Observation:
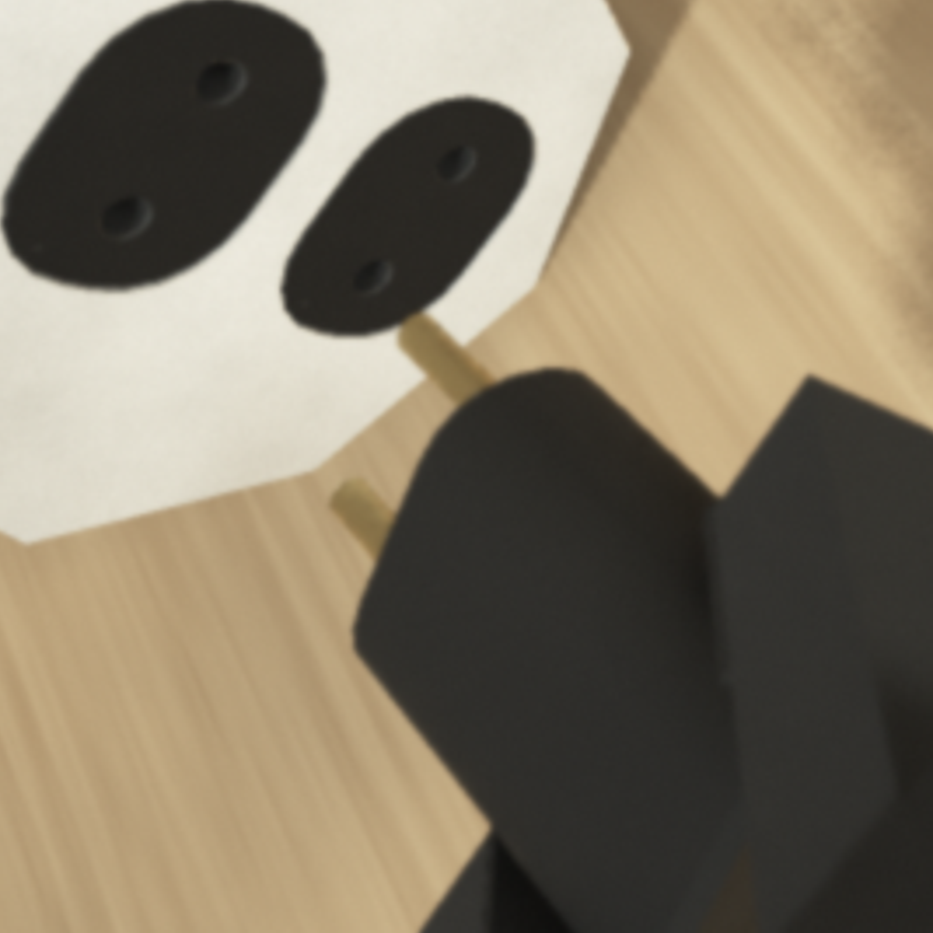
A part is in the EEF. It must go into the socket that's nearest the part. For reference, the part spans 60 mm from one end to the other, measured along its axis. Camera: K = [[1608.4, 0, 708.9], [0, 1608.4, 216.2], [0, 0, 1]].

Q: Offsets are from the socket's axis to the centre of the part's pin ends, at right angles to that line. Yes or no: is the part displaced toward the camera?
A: No
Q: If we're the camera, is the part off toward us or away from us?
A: away from us
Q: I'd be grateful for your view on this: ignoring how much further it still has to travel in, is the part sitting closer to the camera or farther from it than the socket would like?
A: farther
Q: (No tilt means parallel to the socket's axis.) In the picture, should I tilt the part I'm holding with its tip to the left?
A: No
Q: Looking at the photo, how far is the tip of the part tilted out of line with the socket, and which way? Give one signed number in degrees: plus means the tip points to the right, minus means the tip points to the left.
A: -4°
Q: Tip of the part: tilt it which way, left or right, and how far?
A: 4° to the right
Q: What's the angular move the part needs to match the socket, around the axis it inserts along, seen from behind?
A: 13 degrees clockwise
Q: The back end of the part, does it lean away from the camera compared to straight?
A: No
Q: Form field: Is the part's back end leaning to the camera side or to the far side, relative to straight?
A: The back end leans 6° to the camera side.
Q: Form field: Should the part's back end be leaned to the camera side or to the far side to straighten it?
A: The back end should be leaned 6° to the far side.
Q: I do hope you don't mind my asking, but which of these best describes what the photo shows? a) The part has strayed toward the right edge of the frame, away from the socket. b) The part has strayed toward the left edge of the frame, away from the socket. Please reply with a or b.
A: a
